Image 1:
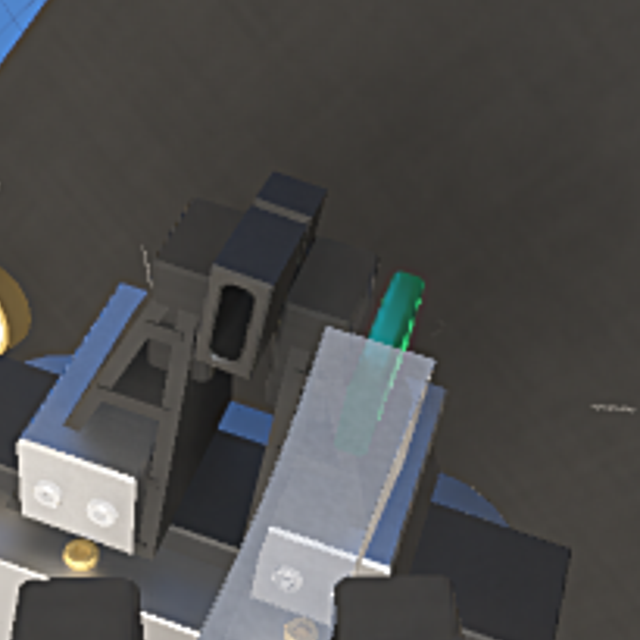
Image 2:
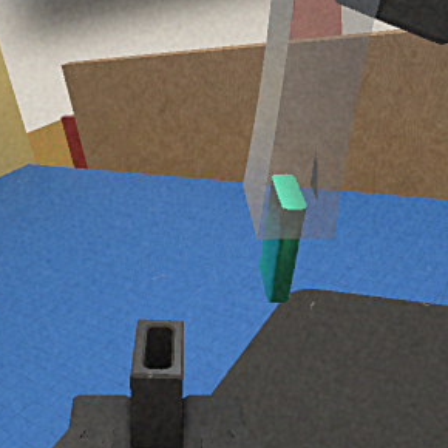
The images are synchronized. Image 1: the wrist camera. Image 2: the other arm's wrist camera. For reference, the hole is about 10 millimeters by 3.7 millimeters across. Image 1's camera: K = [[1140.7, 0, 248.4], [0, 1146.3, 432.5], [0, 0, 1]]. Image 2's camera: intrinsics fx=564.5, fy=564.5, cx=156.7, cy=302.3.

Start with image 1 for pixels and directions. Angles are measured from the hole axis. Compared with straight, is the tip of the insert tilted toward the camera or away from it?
The tip is tilted 8° toward the camera.

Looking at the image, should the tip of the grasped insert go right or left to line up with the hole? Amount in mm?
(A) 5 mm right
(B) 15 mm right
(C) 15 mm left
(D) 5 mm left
C

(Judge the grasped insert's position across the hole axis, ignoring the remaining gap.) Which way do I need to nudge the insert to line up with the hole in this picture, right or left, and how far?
Left, 15 mm

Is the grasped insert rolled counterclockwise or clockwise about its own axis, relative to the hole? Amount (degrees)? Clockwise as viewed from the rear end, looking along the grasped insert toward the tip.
3° counterclockwise

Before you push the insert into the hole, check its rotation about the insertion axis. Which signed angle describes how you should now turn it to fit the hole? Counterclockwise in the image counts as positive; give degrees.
-3°

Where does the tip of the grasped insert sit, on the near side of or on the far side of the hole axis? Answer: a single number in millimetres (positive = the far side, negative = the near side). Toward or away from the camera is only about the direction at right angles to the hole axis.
-14

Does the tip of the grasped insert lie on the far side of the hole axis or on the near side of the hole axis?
near side
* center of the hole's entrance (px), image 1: [230, 325]
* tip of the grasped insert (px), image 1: [401, 308]
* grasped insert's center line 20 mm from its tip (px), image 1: [346, 450]
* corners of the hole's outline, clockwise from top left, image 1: [222, 283], [255, 295], [237, 365], [206, 354]
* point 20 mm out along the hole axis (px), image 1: [165, 436]
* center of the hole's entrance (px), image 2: [158, 345]
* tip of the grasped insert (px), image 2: [273, 284]
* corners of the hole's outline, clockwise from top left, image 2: [147, 324], [172, 324], [171, 368], [143, 367]
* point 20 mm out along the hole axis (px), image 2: [160, 213]
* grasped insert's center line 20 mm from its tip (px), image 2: [293, 164]
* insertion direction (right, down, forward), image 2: [-0.01, 0.84, 0.54]
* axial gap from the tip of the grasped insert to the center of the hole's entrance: 3 mm
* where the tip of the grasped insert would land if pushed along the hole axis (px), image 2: [270, 302]
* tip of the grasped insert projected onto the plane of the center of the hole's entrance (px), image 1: [408, 290]

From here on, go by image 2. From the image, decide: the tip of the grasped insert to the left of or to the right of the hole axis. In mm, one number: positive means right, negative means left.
16

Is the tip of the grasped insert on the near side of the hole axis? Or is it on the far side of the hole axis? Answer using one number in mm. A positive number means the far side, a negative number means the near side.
13

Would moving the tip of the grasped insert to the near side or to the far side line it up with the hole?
near side
